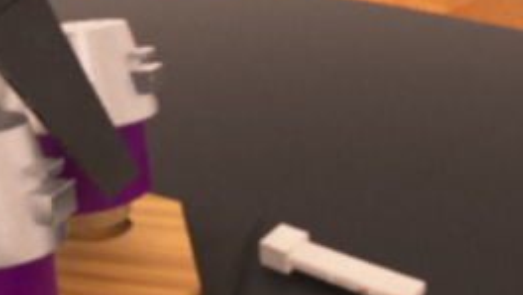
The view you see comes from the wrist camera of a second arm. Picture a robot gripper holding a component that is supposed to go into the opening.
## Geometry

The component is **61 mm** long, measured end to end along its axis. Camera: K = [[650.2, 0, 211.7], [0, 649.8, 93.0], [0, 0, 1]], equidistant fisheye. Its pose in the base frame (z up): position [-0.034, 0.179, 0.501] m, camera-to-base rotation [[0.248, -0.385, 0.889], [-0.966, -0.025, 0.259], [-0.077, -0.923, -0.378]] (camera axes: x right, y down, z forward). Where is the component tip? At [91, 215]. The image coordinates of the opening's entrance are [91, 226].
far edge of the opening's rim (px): [90, 211]
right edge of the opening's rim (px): [132, 222]
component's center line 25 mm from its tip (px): [80, 141]
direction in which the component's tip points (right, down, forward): [0.09, 0.97, 0.21]
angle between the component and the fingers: 29 degrees
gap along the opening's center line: 8 mm
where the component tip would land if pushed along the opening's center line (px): [93, 236]
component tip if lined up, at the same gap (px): [89, 205]
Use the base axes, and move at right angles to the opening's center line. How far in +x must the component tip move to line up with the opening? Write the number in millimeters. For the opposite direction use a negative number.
+8
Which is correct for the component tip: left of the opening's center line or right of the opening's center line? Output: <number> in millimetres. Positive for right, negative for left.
0
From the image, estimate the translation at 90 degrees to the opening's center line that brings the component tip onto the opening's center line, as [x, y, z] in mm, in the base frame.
[7.7, 4.4, -1.6]
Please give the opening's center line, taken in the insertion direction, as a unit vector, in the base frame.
[-0.20, 0.00, -0.98]
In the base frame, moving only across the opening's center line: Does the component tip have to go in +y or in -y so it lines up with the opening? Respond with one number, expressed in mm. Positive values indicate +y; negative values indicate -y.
+4
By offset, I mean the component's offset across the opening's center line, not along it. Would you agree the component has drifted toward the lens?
Yes
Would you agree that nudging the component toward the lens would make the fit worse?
Yes
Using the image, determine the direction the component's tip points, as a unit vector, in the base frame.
[-0.17, -0.06, -0.98]
